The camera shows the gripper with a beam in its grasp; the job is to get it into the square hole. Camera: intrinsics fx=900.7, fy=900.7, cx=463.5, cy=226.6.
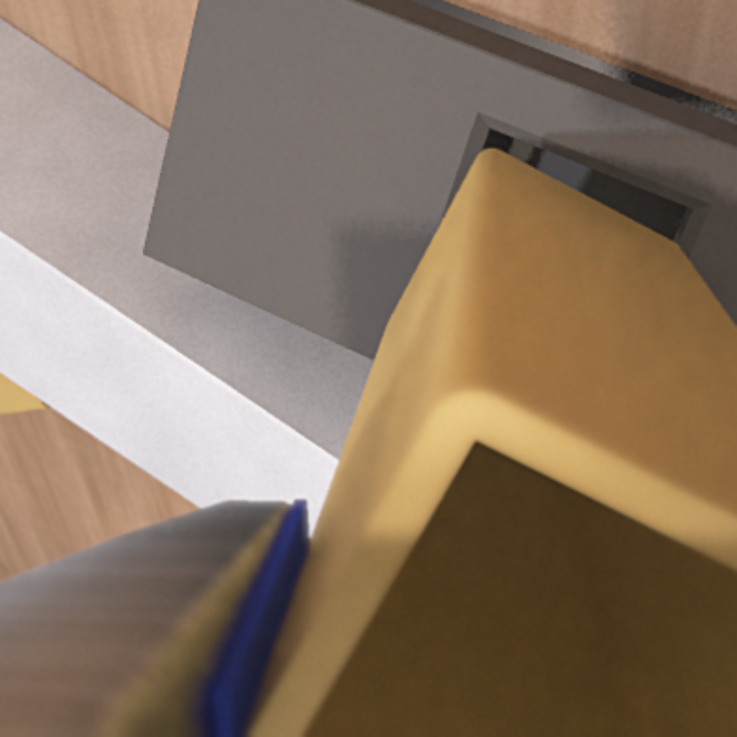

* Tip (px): [531, 294]
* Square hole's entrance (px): [548, 267]
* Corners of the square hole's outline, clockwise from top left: [486, 129], [692, 212], [609, 399], [421, 316]
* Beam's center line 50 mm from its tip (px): [551, 494]
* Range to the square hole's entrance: 13.1 cm
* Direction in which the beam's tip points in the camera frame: [0.04, -0.24, 0.97]
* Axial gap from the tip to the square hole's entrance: 12.1 mm
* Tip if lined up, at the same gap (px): [531, 293]
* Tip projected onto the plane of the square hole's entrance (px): [549, 268]
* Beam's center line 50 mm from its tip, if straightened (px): [400, 488]
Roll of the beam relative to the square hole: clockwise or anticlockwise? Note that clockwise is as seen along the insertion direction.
Clockwise
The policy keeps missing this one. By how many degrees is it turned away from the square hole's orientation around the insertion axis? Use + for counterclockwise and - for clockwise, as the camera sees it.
-8°
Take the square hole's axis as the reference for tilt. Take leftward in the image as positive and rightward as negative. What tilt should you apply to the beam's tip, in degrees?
-14°
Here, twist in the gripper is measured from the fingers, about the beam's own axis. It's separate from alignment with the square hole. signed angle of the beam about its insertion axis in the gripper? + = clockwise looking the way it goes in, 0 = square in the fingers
+29°
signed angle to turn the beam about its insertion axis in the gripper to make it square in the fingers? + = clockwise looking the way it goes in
-29°
